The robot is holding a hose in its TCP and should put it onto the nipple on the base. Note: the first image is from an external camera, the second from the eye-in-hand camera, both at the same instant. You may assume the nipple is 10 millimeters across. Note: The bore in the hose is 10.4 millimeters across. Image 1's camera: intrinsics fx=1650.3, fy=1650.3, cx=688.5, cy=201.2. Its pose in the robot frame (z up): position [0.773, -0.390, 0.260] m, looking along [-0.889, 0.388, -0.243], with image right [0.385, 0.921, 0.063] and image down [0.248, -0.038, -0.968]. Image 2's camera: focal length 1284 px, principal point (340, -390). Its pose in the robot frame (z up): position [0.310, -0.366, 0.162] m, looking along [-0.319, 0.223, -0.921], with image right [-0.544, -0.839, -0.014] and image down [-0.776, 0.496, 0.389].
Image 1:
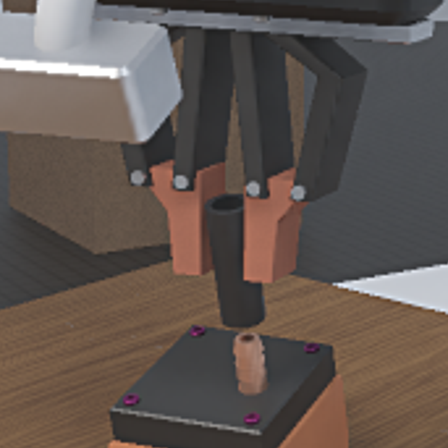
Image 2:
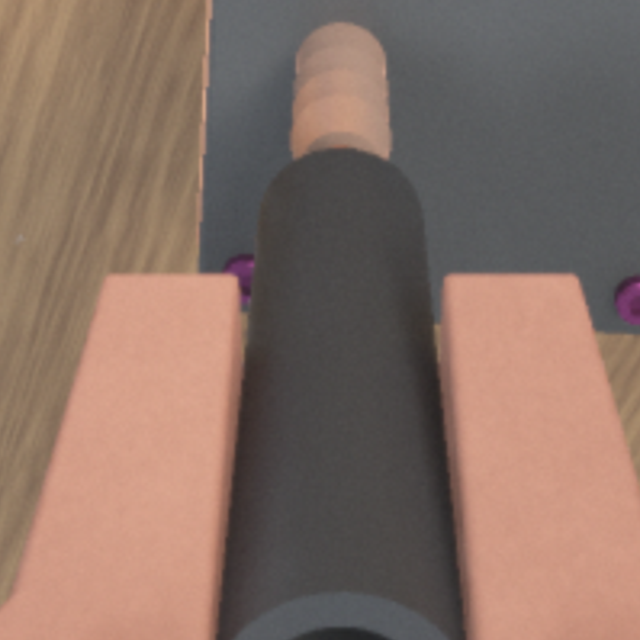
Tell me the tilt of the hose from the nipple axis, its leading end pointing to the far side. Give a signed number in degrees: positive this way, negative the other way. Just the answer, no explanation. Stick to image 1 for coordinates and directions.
0.0
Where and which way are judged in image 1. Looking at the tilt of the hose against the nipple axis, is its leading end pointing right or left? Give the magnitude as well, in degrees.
0.0°
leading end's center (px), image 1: (243, 318)
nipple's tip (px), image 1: (246, 338)
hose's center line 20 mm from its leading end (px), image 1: (236, 266)
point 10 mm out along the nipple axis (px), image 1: (243, 313)
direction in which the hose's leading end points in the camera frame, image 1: [0.00, 0.89, 0.46]
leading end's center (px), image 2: (340, 221)
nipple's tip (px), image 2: (340, 168)
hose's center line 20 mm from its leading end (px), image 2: (340, 390)
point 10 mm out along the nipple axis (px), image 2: (340, 235)
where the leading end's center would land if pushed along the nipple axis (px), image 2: (340, 168)
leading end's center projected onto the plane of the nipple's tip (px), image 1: (246, 338)
